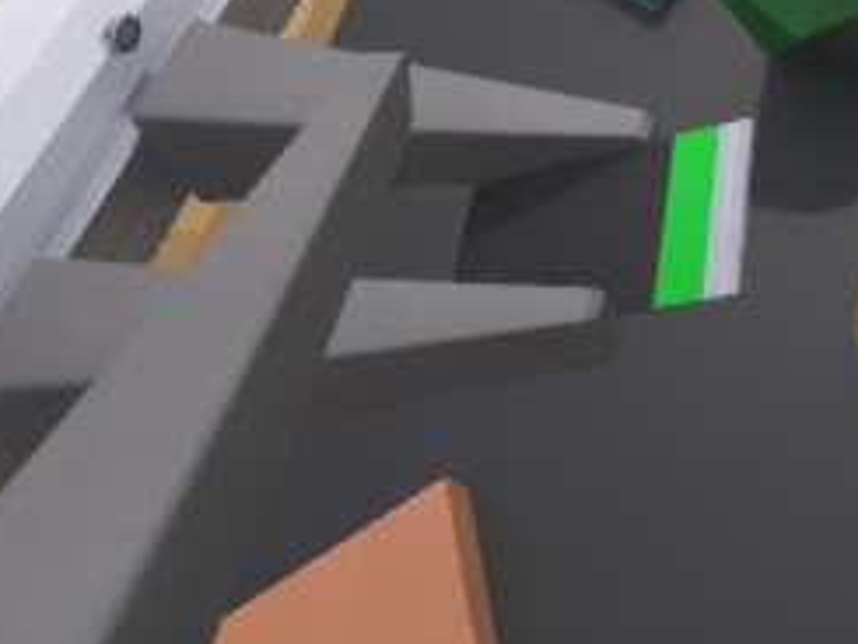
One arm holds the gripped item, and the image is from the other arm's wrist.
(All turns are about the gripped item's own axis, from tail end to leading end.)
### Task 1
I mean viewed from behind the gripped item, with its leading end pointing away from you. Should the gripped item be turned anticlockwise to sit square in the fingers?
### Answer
yes

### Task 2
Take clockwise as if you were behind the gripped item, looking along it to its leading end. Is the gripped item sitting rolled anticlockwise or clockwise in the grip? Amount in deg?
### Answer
12° clockwise
